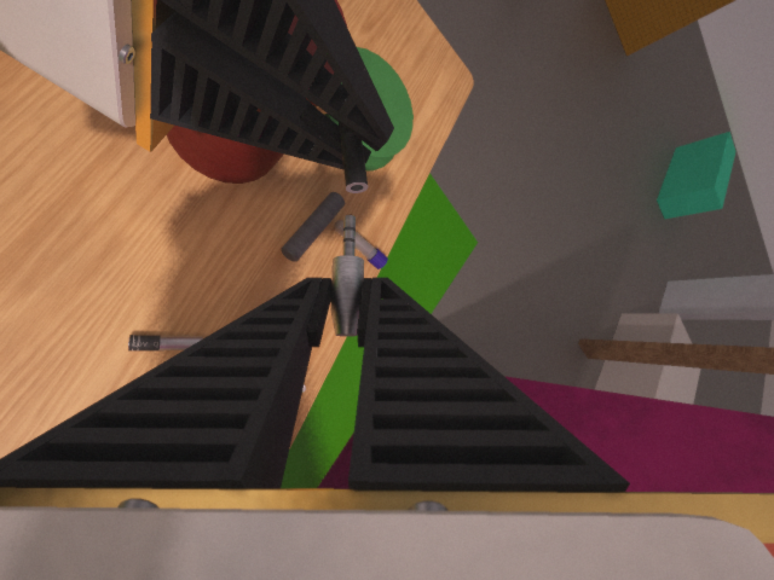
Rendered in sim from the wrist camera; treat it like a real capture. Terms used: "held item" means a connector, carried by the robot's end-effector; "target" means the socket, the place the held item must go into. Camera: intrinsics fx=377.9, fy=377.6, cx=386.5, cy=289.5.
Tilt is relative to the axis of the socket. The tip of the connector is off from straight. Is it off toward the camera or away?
away
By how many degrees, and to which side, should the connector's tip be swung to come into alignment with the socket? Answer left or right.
8 degrees, left
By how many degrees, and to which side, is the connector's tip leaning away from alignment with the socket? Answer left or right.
8 degrees, right
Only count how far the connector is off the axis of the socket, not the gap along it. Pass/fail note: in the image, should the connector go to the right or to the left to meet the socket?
To the right
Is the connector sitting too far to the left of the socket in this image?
Yes
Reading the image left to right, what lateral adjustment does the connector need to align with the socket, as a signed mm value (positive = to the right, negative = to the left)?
+3.1 mm
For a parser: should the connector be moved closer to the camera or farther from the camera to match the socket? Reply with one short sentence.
It should be moved closer to the camera.
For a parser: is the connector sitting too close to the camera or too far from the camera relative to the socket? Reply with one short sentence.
It is too far from the camera.
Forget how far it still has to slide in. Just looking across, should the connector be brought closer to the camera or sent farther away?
closer
